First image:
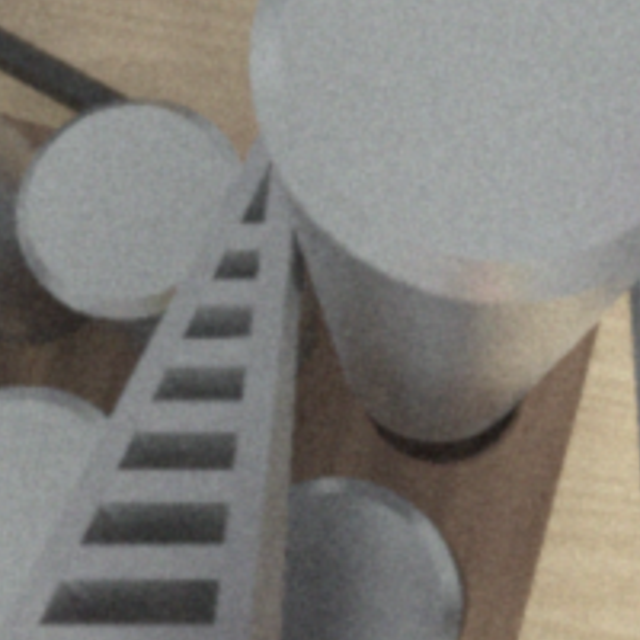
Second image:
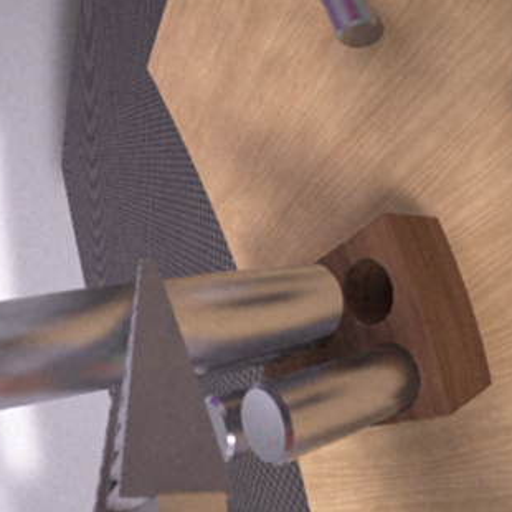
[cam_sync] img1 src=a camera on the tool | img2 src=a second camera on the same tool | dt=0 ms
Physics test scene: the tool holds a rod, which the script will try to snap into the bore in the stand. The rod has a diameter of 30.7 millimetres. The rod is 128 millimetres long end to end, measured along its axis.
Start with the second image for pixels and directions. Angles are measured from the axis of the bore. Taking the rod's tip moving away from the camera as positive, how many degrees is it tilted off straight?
4°
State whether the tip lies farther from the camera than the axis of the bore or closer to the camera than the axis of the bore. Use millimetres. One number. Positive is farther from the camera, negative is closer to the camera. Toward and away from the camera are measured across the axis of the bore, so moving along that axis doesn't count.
0
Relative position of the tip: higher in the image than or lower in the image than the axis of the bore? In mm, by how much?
0 mm
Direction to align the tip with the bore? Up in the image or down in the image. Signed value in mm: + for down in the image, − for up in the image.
0
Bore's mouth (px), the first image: x=440, y=379
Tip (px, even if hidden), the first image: x=436, y=346
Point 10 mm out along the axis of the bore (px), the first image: x=439, y=370
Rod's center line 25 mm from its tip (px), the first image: x=442, y=321
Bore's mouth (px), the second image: x=366, y=292
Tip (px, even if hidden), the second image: x=317, y=300
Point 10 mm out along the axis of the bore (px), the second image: x=353, y=294
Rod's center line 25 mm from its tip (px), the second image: x=274, y=308
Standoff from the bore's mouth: 34 mm
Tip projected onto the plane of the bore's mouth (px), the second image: x=366, y=292
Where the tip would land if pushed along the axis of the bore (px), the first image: x=440, y=379
